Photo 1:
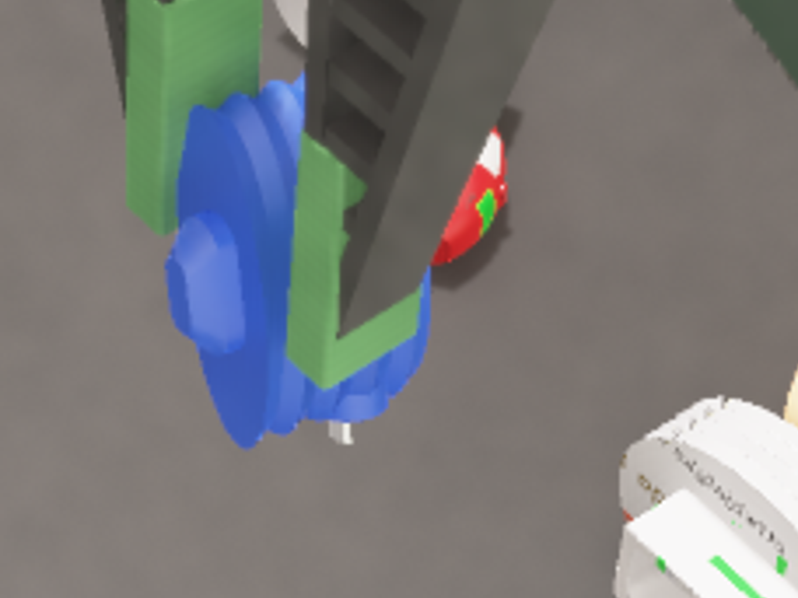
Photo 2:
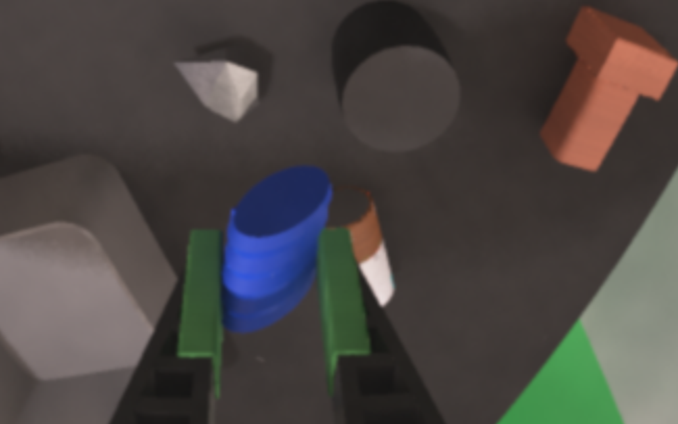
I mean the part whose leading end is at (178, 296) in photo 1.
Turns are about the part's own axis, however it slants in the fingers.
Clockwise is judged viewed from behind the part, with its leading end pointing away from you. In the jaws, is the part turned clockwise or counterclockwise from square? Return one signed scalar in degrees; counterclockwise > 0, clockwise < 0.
-26

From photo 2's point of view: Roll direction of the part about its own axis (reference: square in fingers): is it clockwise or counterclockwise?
clockwise

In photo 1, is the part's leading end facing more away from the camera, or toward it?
toward
